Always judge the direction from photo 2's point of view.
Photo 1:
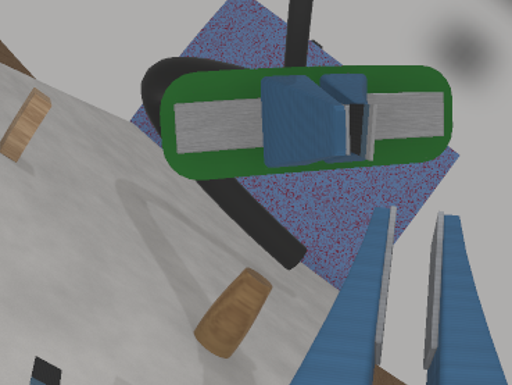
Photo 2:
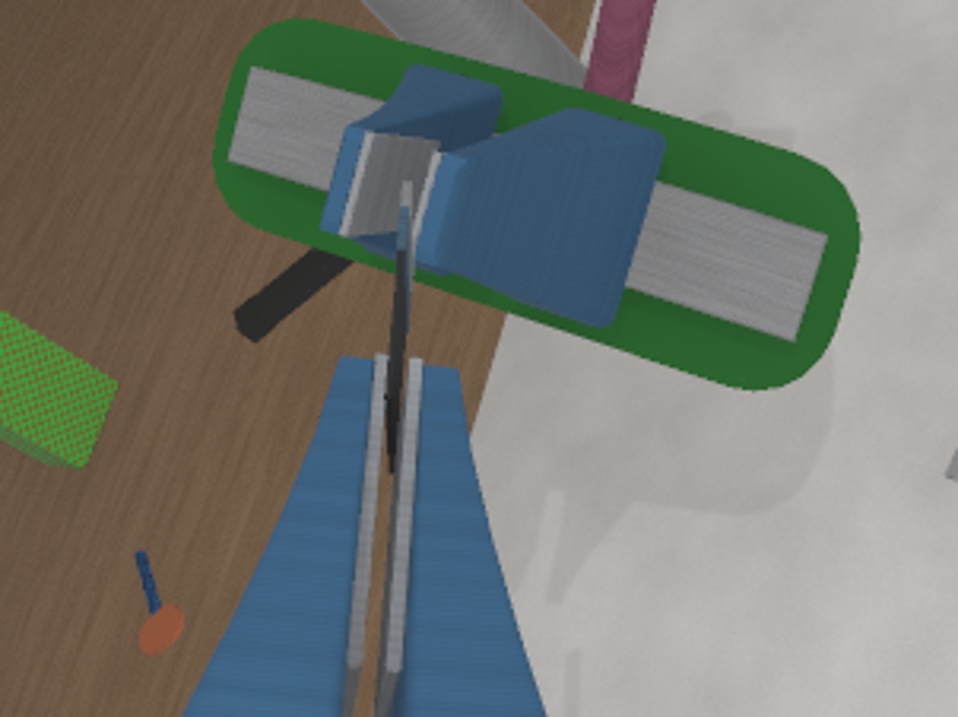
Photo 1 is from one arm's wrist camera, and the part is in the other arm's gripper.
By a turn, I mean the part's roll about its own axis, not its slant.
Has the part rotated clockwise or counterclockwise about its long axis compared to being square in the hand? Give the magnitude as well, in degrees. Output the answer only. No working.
6.2° counterclockwise
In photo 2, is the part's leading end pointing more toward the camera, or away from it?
away
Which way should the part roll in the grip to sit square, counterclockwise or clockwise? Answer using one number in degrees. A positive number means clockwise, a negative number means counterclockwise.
6.2
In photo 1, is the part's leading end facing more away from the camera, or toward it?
toward
